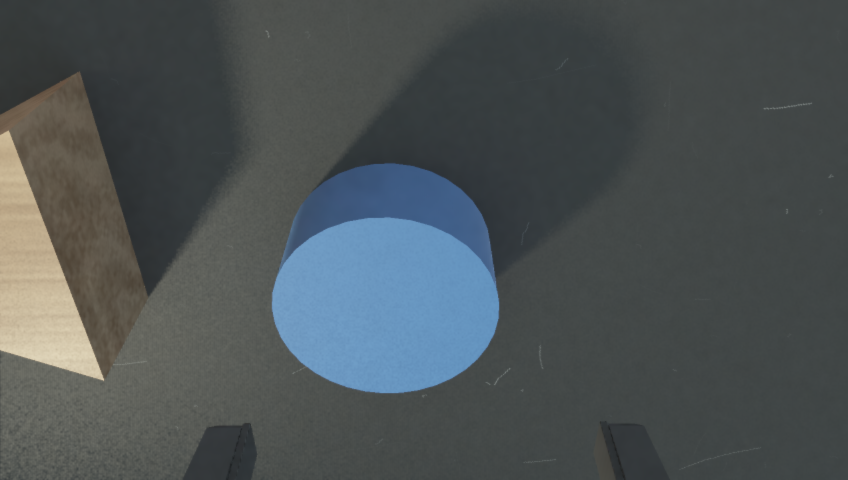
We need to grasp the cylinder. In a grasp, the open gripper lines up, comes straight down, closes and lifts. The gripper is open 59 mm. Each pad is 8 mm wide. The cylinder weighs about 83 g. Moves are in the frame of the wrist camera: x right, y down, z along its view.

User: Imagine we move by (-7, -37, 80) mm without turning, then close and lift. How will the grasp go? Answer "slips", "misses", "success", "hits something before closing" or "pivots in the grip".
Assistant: hits something before closing

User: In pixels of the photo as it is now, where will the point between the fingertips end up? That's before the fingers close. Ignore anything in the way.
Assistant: (401, 231)

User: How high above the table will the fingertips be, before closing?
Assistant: 10 mm
